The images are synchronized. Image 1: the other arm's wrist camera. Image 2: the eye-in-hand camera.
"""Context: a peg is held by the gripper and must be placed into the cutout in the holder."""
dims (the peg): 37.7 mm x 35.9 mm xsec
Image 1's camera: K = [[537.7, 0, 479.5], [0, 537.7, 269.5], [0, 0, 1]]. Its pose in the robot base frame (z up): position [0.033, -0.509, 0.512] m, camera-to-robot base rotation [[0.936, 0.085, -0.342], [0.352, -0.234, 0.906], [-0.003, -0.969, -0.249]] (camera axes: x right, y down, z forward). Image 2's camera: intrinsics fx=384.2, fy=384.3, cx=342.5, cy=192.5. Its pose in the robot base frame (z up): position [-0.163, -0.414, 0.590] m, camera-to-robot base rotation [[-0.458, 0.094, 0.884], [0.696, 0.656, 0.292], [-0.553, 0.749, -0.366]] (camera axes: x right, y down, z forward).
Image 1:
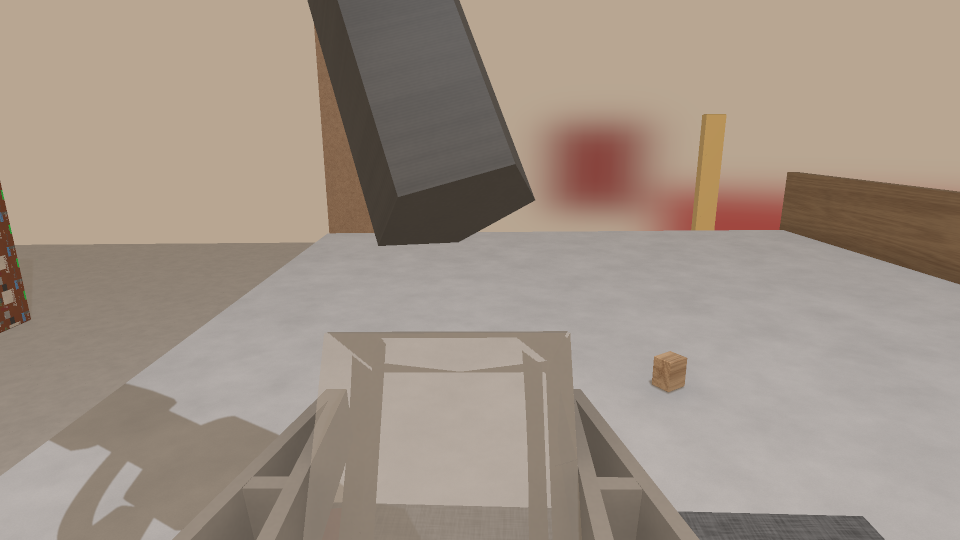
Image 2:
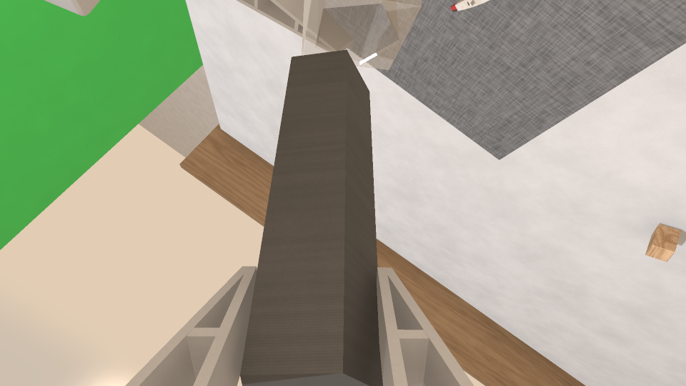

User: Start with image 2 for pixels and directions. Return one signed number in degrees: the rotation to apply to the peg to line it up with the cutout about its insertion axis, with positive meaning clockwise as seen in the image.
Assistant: 2.5
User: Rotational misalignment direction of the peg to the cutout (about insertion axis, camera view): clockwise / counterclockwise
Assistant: counterclockwise
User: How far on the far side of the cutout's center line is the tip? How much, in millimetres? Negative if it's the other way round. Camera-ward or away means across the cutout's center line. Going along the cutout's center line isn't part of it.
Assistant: -1.8
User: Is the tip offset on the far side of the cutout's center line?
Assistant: No
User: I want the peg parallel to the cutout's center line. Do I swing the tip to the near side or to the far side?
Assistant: Near side
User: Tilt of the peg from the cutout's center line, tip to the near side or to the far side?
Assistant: Far side
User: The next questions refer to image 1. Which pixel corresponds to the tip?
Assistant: [458, 212]
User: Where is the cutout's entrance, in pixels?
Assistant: [455, 355]
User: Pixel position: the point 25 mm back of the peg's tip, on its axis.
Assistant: [425, 116]
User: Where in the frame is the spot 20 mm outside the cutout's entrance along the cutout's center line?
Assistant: [456, 271]
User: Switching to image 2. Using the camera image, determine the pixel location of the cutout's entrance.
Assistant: [356, 35]
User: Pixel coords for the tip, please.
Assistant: [326, 85]
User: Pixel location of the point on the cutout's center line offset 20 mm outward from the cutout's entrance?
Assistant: [356, 71]
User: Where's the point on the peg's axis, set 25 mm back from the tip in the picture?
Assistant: [323, 123]
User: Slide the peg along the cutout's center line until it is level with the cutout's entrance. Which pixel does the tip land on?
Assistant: [326, 32]
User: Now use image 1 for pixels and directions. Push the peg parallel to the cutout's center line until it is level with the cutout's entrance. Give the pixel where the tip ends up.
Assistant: [455, 342]
